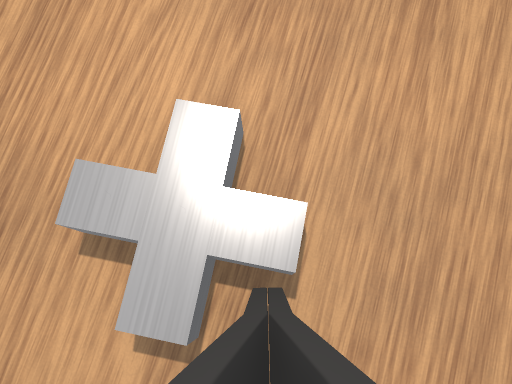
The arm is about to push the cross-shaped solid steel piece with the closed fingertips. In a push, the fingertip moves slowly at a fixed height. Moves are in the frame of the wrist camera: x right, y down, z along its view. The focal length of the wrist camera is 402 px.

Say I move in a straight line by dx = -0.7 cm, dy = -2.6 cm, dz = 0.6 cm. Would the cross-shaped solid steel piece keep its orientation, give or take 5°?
No

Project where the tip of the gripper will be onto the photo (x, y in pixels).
[247, 235]

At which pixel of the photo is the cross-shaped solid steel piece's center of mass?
[187, 218]

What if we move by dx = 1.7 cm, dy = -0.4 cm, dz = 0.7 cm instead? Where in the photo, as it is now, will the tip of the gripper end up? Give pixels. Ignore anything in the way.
[321, 305]

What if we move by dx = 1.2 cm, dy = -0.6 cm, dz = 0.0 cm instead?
[306, 304]

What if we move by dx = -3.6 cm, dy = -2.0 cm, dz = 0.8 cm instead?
[156, 254]

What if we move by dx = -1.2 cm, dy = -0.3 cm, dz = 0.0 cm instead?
[227, 312]

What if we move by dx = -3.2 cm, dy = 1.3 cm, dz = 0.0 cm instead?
[161, 365]
